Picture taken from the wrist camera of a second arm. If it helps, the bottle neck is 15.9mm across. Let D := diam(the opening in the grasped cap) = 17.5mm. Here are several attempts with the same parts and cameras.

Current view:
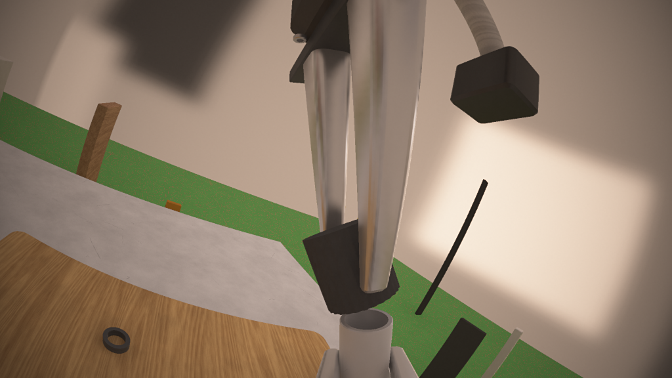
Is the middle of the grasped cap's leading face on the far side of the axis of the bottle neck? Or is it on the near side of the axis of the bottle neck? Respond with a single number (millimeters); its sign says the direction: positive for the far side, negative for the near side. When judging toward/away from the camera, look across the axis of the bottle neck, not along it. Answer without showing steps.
1.7
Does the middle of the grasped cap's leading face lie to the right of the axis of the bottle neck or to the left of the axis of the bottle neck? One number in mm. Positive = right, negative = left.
-1.0
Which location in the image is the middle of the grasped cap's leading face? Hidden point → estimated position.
(363, 296)
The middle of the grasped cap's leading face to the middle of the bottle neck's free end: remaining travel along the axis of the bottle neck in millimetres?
6.6 mm

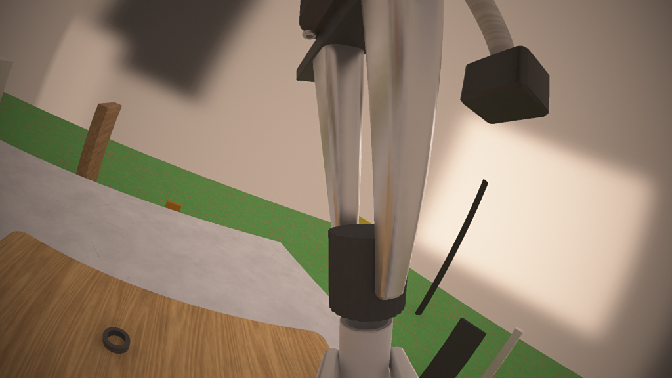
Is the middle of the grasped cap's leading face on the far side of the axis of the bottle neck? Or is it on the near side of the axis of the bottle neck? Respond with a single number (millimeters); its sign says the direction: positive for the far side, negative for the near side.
0.0
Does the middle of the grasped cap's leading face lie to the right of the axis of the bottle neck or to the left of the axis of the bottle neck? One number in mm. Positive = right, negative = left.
0.0
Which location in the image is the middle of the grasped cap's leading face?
(367, 303)
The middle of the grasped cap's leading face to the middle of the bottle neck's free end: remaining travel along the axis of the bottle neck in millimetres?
5.1 mm

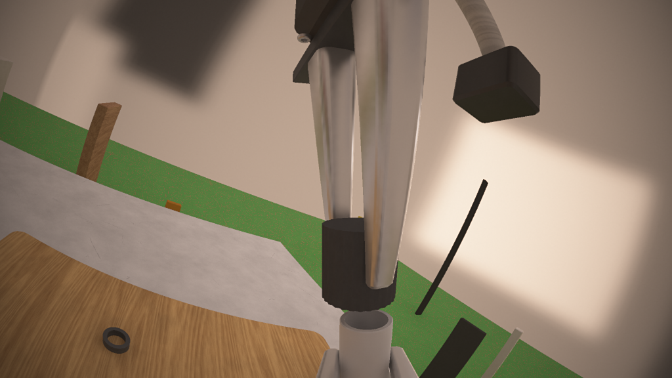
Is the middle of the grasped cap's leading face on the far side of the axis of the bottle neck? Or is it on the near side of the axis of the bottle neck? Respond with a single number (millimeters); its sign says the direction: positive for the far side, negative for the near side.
3.9
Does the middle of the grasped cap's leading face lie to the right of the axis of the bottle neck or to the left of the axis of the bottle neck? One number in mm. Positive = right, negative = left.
-2.6
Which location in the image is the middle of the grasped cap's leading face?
(358, 294)
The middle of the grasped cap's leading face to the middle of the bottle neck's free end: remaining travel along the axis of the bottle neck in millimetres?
6.3 mm

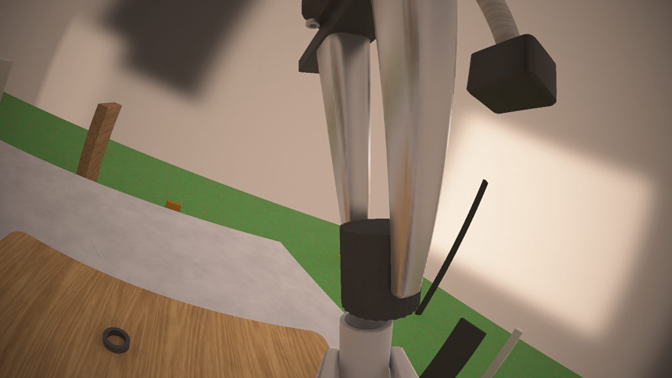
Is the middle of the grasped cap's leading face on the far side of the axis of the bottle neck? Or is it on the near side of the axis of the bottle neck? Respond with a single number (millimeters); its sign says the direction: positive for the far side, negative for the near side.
-2.0
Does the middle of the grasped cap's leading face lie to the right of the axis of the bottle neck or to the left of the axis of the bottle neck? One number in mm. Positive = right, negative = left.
3.9
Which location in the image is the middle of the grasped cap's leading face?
(380, 301)
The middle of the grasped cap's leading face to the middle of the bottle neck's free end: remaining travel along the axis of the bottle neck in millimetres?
6.9 mm

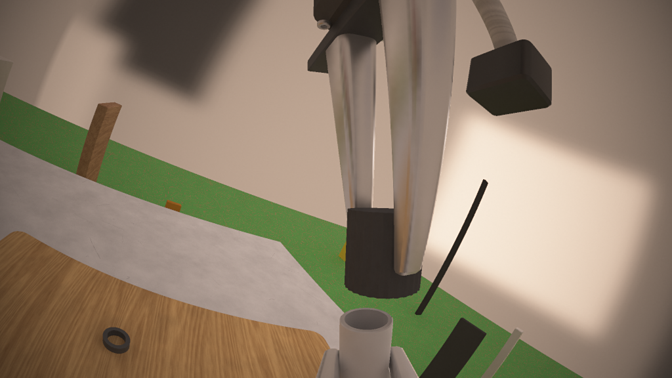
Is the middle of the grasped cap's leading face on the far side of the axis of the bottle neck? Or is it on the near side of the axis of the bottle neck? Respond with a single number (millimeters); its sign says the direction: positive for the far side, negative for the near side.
2.2
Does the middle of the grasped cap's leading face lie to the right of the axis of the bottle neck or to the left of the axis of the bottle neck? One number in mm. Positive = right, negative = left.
4.2
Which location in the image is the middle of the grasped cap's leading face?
(382, 285)
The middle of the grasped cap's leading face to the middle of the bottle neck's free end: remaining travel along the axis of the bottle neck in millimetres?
10.3 mm

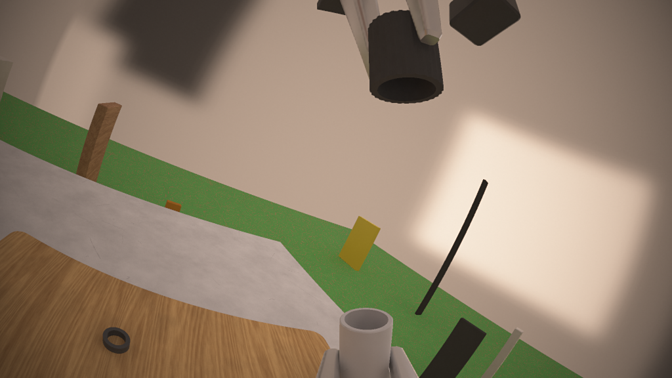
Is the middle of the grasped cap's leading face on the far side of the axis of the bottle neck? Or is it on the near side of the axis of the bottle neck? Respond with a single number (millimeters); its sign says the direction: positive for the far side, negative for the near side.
5.6
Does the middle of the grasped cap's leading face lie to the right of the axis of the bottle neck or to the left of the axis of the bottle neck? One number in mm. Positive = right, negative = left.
11.0
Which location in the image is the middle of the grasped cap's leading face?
(406, 90)
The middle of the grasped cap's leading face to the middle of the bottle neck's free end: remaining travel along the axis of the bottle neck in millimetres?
67.2 mm

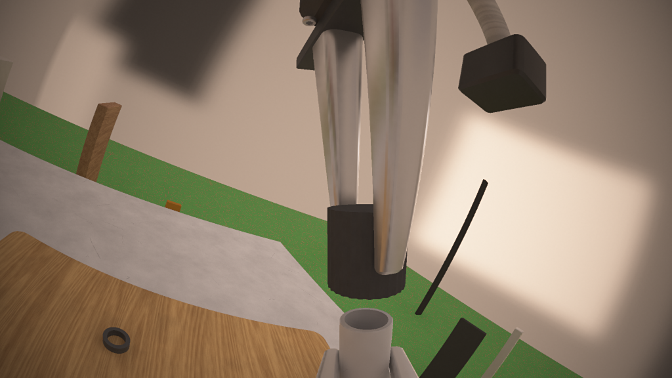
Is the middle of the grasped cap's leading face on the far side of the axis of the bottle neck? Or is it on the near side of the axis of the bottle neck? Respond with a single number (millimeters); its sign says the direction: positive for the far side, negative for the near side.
0.6
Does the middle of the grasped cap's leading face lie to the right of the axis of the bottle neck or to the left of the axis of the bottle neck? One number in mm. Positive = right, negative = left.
-0.4
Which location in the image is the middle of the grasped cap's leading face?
(366, 284)
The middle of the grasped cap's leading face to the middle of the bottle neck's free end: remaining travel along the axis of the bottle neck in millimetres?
11.2 mm

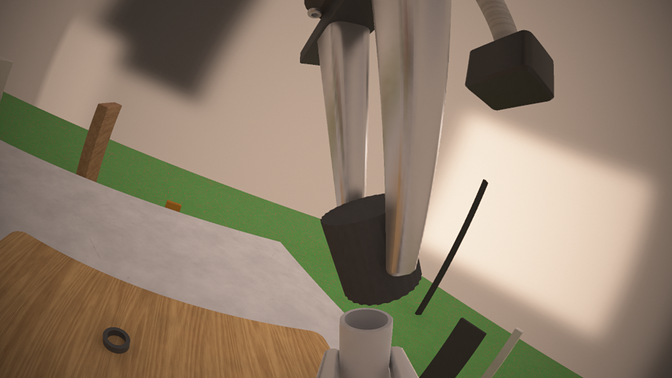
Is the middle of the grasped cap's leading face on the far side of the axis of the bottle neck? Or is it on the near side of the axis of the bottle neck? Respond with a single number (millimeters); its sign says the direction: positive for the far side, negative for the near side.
-1.4
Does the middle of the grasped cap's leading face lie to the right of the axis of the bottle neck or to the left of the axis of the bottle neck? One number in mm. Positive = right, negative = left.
4.1
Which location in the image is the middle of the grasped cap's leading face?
(382, 281)
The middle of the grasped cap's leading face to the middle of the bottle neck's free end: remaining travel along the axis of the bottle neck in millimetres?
12.9 mm
